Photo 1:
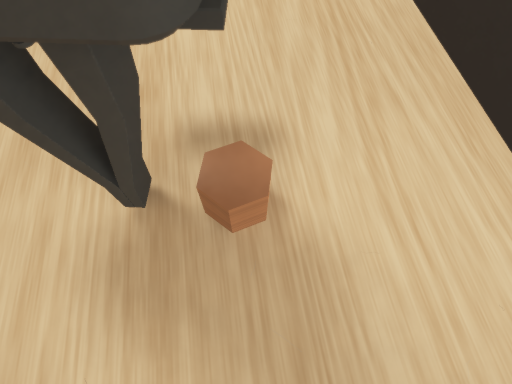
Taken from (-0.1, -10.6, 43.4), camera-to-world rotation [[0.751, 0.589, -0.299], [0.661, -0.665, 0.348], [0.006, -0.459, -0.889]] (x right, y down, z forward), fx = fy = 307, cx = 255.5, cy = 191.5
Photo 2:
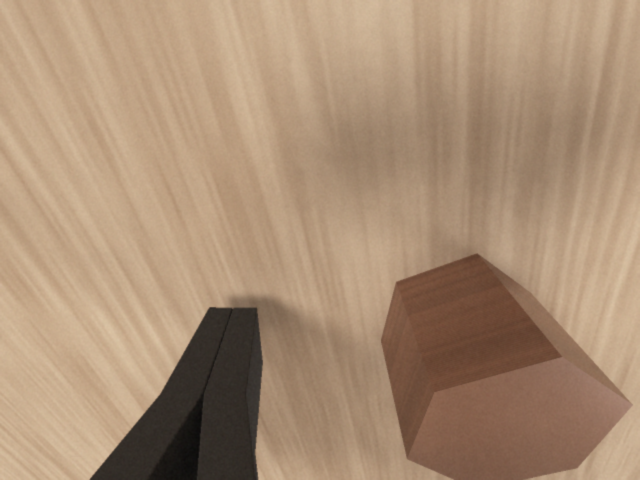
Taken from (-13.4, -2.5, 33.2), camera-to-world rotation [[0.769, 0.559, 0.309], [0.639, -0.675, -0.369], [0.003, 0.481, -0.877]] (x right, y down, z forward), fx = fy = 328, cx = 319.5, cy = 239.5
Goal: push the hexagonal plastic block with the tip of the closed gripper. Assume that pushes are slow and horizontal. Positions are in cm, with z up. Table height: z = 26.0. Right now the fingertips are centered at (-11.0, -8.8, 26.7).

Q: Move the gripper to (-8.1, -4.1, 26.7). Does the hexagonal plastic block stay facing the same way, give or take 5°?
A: No

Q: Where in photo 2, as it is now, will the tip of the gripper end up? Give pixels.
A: (446, 283)

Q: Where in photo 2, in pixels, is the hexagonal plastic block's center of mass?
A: (476, 365)

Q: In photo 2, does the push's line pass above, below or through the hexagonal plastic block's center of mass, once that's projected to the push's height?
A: Above it

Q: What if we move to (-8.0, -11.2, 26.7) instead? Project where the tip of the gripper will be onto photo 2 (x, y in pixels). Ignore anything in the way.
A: (275, 422)

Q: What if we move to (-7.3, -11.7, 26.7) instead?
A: (283, 436)

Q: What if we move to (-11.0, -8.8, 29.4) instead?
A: (207, 438)
